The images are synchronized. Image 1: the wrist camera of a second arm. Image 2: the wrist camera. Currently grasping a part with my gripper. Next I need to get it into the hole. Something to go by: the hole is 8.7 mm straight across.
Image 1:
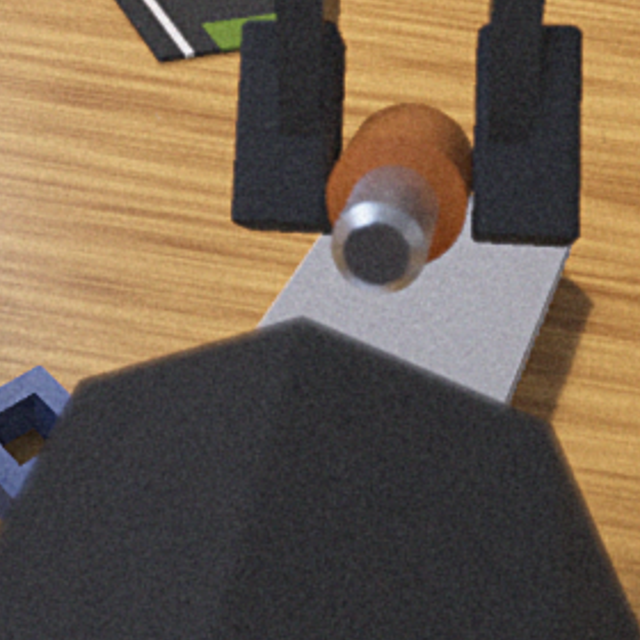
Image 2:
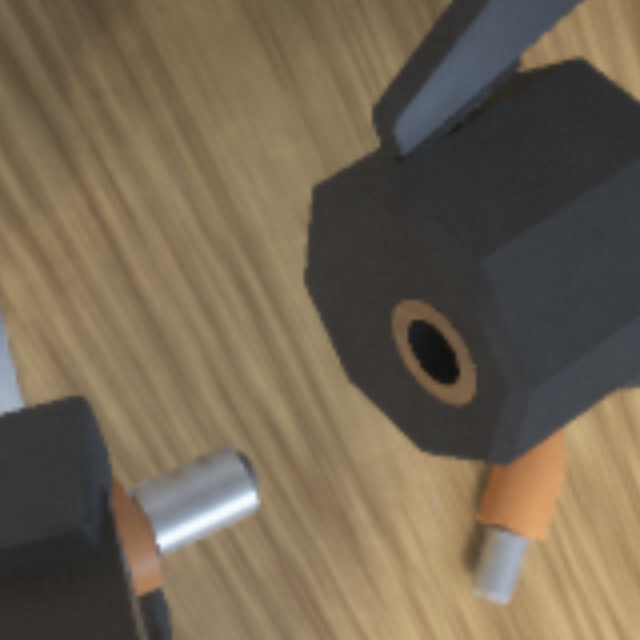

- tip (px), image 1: (376, 254)
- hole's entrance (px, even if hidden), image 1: (308, 491)
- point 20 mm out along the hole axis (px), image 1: (344, 324)
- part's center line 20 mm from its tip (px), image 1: (402, 184)
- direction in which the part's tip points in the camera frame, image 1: [-0.28, 0.22, -0.93]
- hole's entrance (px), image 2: (433, 352)
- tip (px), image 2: (248, 473)
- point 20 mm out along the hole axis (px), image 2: (298, 441)
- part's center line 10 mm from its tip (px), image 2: (166, 513)
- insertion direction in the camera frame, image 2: [0.80, -0.52, 0.29]
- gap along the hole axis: 28.0 mm
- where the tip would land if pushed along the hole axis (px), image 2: (443, 346)
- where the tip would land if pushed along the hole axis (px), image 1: (335, 468)
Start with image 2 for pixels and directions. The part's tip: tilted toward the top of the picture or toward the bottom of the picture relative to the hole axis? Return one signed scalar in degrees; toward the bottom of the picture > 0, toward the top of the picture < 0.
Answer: 7.4
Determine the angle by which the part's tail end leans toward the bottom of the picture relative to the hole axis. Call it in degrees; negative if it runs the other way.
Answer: -7.4
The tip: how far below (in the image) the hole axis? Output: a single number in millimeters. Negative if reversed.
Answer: 0.0
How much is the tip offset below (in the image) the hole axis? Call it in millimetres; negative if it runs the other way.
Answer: 0.0
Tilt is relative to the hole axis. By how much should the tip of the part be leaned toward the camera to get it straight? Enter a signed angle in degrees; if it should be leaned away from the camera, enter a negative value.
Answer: -4.8°
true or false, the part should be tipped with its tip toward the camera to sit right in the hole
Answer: false
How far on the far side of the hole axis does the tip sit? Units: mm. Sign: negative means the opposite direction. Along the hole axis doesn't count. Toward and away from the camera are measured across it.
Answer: -2.7
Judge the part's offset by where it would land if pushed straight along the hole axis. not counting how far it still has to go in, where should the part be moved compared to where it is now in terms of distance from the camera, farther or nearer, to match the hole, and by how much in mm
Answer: farther, 2.7 mm
